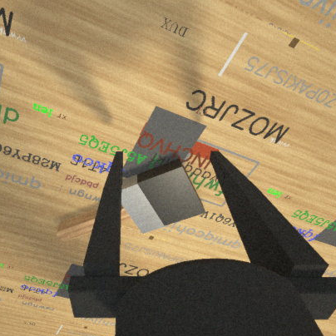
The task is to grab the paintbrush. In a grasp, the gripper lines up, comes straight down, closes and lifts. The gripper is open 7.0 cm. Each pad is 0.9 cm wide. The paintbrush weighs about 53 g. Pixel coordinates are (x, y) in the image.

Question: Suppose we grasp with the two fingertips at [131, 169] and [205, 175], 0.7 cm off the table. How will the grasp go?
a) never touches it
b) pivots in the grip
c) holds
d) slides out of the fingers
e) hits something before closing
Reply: d
